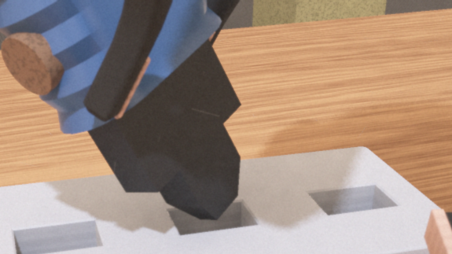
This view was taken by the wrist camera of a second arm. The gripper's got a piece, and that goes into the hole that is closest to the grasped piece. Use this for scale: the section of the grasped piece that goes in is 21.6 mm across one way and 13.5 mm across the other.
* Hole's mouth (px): (212, 216)
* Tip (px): (219, 207)
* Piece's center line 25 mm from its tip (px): (180, 138)
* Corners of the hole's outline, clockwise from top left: (167, 209), (241, 200), (258, 223), (180, 234)
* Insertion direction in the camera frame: [0.00, 0.87, 0.49]
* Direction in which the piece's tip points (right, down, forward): [0.45, 0.76, 0.46]
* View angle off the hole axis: 61°
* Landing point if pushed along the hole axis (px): (218, 219)
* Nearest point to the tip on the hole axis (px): (212, 204)
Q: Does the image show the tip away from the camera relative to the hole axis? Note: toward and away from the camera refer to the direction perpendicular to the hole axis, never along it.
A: No
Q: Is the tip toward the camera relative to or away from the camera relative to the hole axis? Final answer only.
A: Toward
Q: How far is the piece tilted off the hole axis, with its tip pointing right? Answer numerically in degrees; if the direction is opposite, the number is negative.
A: 27
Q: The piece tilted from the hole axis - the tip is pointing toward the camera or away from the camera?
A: Away
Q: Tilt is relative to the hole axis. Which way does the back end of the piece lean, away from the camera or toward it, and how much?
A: Toward the camera, 3 degrees.
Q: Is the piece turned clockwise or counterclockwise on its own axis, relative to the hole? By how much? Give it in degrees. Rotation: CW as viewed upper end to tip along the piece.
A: 35° counterclockwise
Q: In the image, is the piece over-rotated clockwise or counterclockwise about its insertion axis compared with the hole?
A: counterclockwise
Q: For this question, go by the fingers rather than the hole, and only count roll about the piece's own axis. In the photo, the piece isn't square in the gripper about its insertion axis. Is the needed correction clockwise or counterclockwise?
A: Counterclockwise
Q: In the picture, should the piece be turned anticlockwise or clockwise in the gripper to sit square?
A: anticlockwise
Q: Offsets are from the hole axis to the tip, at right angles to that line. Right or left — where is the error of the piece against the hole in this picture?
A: Right
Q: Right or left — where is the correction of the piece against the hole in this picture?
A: Left
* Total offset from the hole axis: 0.0027 m
